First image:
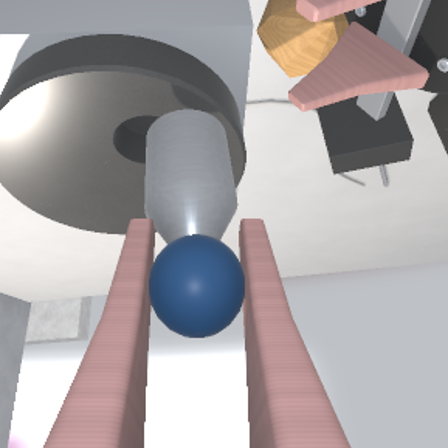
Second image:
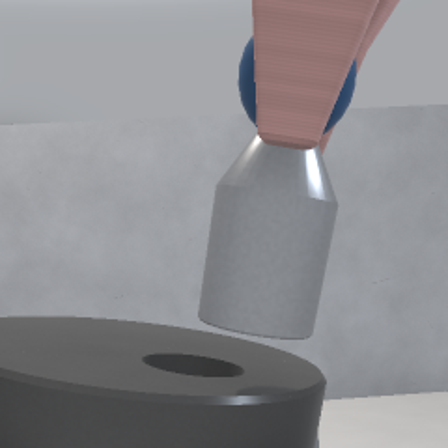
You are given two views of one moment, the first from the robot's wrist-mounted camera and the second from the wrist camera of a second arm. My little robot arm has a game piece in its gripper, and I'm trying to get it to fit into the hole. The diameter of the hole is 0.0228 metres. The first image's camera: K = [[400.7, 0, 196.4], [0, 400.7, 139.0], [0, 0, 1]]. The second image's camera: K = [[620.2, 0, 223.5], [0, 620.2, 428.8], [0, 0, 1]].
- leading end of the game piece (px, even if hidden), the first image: (186, 138)
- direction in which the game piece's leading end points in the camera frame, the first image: [-0.07, -0.71, 0.71]
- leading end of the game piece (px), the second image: (254, 326)
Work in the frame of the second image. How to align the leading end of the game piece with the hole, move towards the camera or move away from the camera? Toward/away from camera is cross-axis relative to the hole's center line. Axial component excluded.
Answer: away
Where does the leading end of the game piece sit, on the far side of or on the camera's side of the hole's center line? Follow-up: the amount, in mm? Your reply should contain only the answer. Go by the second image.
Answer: camera's side, 14 mm
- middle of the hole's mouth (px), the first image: (148, 141)
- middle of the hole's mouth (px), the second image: (193, 364)
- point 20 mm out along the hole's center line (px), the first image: (145, 191)
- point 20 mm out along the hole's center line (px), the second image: (204, 271)
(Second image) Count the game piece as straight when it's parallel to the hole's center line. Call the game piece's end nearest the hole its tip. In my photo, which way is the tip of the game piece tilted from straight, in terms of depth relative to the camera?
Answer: Away from the camera
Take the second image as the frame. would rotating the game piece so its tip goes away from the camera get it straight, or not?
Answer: no
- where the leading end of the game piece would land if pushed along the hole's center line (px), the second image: (246, 385)
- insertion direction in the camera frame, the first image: [-0.05, -0.72, 0.69]
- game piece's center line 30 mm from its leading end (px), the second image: (283, 159)
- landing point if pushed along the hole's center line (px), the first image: (185, 110)
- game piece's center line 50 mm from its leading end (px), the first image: (199, 318)
